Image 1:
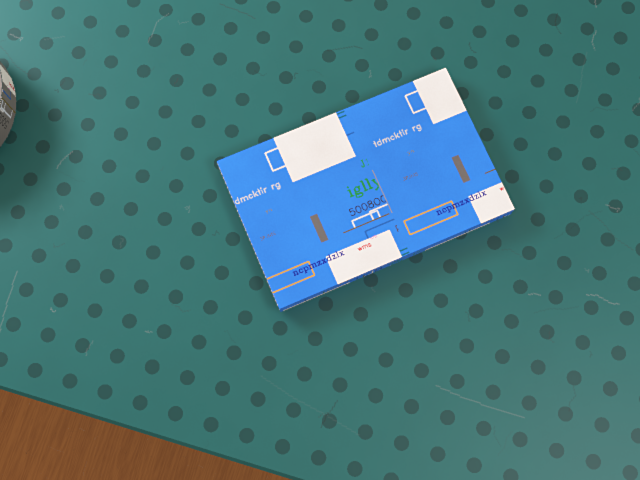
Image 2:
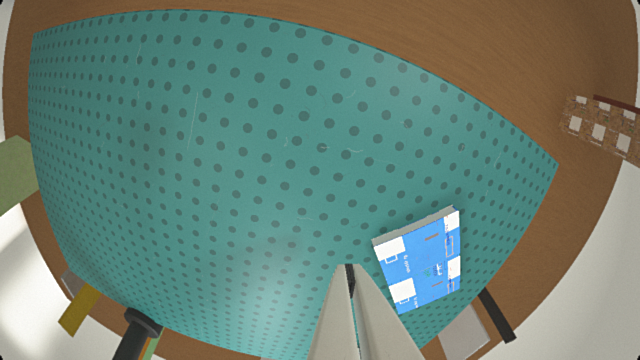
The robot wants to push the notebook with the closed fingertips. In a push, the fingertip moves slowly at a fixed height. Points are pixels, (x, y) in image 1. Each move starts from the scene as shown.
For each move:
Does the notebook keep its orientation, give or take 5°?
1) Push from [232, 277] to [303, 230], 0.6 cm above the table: Yes
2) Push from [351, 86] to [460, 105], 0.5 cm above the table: No
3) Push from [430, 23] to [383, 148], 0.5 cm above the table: No
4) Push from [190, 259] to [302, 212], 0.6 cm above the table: Yes
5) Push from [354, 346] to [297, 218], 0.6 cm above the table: No
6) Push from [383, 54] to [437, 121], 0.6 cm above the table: No
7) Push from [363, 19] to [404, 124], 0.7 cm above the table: No
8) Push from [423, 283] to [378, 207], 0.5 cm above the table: Yes
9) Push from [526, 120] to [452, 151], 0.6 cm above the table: Yes
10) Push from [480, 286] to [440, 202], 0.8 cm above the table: No
